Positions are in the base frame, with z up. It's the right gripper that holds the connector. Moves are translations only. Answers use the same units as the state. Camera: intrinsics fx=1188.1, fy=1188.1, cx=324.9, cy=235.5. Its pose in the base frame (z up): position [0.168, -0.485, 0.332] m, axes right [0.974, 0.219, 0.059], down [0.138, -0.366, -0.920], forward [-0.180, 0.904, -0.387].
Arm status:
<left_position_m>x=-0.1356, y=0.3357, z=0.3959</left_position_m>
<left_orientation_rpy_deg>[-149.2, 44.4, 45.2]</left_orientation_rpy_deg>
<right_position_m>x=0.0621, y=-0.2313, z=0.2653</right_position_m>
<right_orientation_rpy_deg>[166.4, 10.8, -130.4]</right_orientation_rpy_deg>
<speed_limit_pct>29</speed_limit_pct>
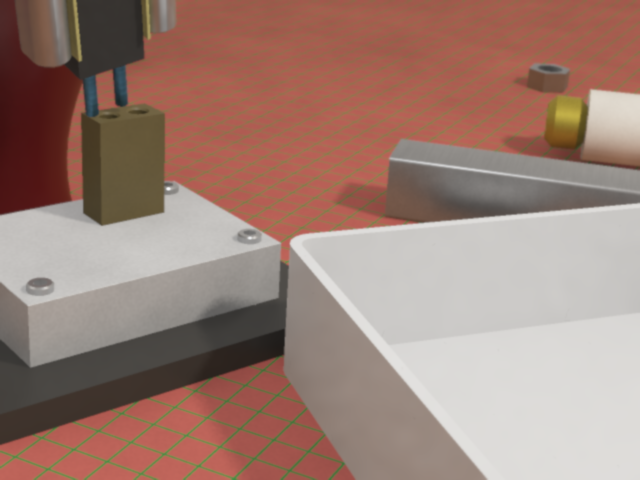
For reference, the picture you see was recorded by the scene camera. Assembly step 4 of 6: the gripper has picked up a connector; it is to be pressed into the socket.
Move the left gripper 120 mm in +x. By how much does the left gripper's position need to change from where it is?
x=0.1200, y=0.0000, z=0.0000
